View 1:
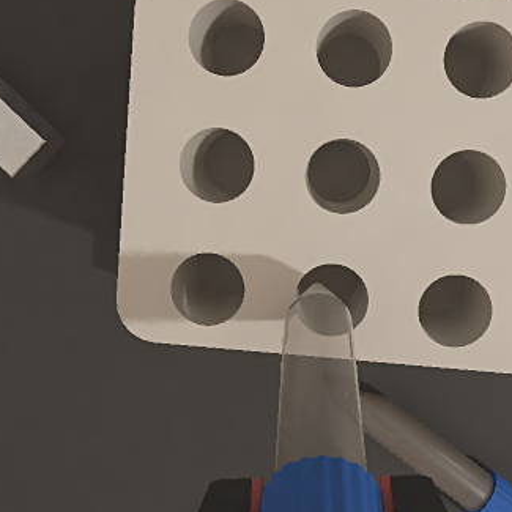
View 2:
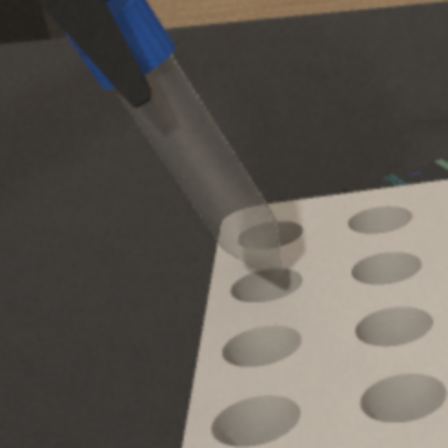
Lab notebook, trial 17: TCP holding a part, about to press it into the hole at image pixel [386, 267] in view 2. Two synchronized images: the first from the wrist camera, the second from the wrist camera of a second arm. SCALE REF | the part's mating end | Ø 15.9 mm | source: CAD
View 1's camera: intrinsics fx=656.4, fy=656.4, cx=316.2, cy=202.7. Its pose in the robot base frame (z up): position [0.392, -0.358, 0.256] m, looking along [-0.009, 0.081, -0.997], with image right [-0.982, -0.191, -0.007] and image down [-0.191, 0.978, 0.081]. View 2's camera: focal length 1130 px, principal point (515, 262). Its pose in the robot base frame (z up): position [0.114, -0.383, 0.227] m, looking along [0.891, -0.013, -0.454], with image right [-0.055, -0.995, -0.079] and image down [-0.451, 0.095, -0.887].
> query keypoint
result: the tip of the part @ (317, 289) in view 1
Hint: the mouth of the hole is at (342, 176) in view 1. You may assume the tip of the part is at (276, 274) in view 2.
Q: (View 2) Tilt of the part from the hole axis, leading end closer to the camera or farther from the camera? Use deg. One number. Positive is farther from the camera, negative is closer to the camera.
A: 2

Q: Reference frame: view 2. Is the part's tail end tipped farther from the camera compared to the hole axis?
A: No

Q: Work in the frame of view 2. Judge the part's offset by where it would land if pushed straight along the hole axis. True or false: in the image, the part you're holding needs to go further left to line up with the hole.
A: False

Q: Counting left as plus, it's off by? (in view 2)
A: 29.0 mm
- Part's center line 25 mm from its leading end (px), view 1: (318, 350)
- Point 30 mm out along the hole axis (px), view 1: (347, 182)
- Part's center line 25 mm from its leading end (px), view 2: (227, 200)
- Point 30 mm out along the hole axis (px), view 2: (371, 164)
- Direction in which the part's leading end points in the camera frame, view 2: [0.40, 0.77, 0.50]
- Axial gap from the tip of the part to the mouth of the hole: 0.8 mm
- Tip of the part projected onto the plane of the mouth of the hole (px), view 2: (277, 277)
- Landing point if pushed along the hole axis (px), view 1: (317, 289)

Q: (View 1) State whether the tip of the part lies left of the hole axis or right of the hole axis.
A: Left

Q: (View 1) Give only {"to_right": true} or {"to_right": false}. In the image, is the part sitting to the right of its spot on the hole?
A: {"to_right": false}
